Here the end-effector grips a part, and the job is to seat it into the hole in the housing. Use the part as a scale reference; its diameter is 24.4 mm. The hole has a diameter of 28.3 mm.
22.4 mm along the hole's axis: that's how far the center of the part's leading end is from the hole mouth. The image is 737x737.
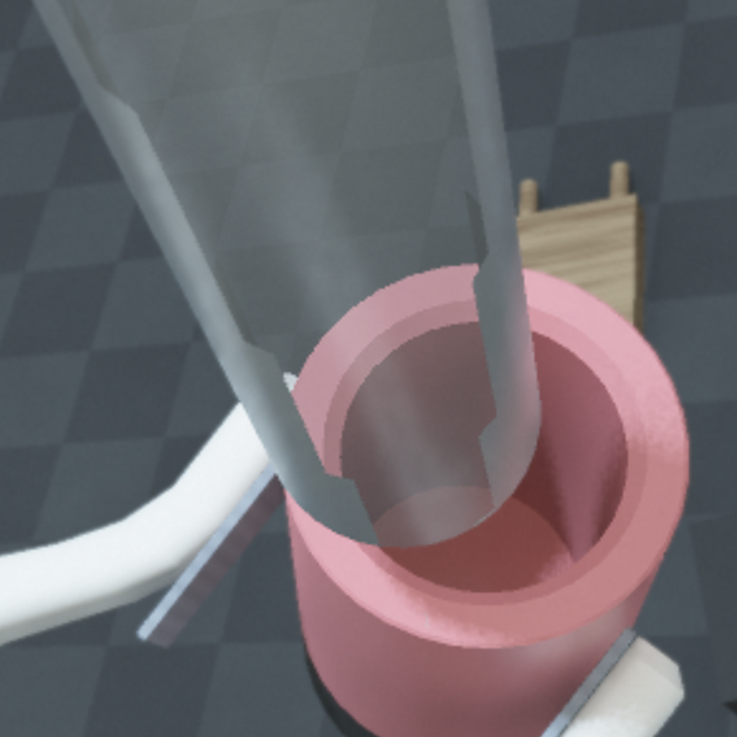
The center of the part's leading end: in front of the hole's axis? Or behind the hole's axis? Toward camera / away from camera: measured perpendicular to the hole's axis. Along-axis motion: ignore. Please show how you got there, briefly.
Tip at [402, 417], hole at [483, 449]
Gap along the axis ≈ 22.4 mm
Pushed straight in, it lands at [399, 492]
Its miss has a component of 51.0 px toward the viewer
Scale that way ≈ 9.71 px/mm
Offset = 51.0 / 9.71 = 5.3 mm
Final answer: in front
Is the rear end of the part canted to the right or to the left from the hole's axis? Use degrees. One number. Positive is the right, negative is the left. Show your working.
Tip at [402, 417]
50 mm back along its center line: [331, 193]
If it were straight, that would be at [411, 179]
The difference has a component of 77.6 px to the left
At about 14.61 px/mm, that's 77.6 / 14.61 = 5.3 mm
Its rear end leans asin(5.3 / 50) = 6° that way, so its tip points to the right
Final answer: -6
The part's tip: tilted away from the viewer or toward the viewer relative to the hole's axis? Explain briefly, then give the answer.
Tip at [402, 417]
50 mm back along its center line: [331, 193]
If it were straight, that would be at [411, 179]
The difference has a component of 18.2 px toward the viewer
At about 13.3 px/mm, that's 18.2 / 13.3 = 1.4 mm
Its rear end leans asin(1.4 / 50) = 2° that way, so its tip points away from the viewer
Final answer: away
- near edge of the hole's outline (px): [471, 587]
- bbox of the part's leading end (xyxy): [280, 302, 527, 537]
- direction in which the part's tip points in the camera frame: [0.20, 0.33, 0.93]
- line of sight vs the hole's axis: 18°
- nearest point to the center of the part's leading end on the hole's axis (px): [495, 370]
